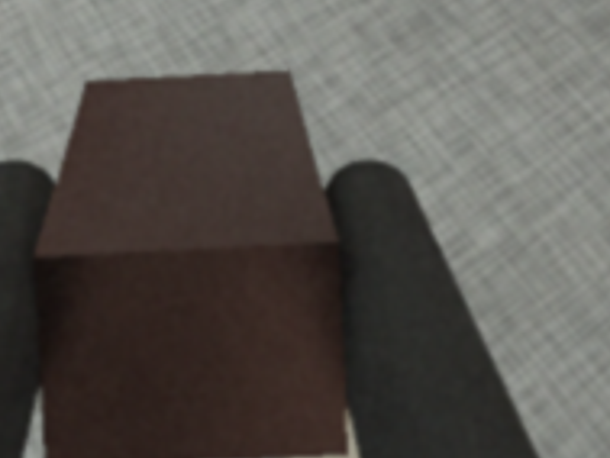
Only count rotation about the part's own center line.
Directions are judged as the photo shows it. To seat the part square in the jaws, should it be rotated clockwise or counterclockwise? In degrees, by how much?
Clockwise, 3°
